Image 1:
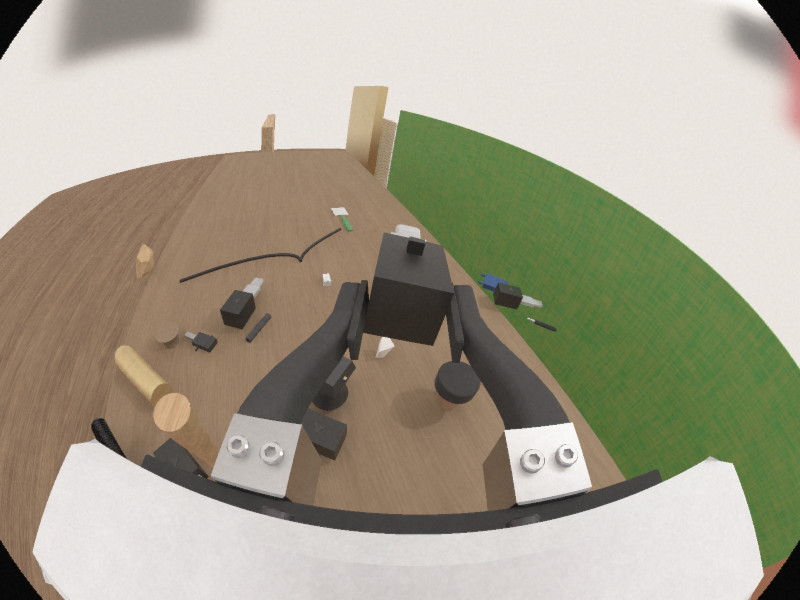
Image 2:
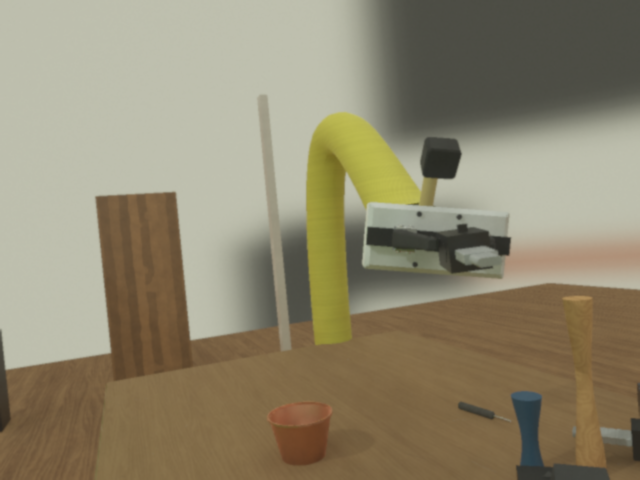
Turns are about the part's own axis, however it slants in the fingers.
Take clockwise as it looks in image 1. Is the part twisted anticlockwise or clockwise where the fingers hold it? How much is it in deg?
Clockwise, 12.3°
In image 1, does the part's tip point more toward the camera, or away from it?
Away
